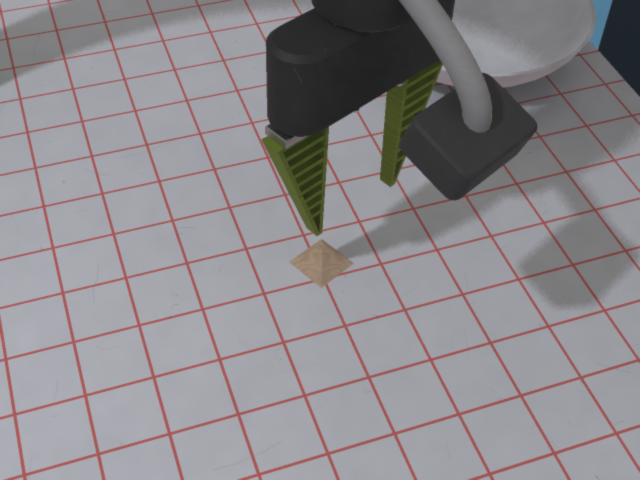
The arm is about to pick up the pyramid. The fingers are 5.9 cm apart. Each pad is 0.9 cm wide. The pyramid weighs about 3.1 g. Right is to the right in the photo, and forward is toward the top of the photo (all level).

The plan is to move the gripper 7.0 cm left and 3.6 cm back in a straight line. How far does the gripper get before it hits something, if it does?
All the way
